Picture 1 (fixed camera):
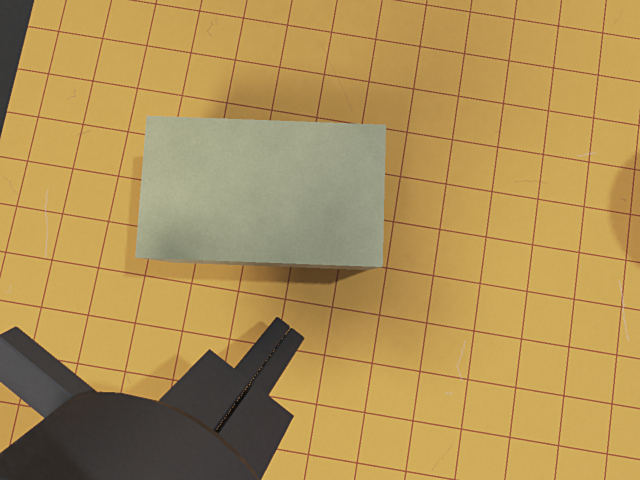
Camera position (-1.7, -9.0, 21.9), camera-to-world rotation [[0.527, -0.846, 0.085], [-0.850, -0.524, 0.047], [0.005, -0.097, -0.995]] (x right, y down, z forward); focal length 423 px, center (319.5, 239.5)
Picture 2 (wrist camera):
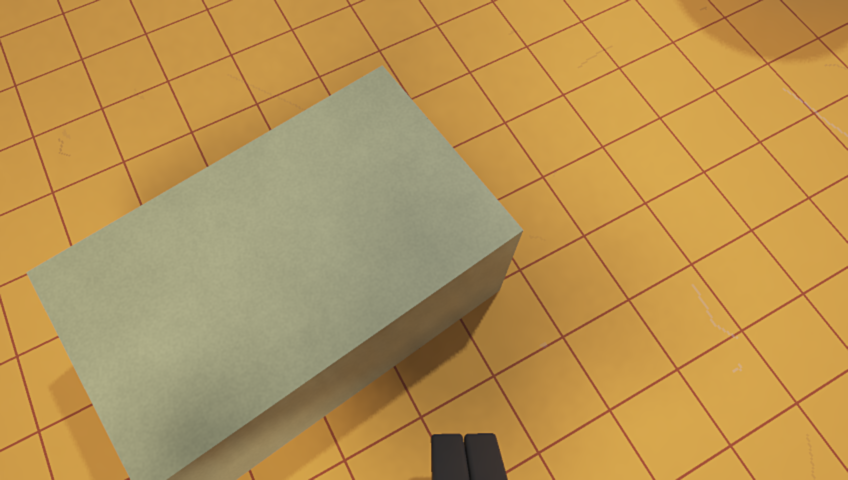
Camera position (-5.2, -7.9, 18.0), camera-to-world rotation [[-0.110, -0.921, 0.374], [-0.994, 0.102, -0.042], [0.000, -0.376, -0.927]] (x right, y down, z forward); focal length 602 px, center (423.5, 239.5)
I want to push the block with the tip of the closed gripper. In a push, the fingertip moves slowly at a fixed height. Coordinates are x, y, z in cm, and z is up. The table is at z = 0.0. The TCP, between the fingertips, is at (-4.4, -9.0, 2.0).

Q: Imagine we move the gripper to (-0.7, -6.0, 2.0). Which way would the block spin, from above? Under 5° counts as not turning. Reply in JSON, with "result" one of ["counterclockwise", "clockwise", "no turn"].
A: {"result": "no turn"}

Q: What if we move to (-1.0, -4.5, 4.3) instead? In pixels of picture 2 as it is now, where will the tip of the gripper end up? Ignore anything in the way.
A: (256, 309)
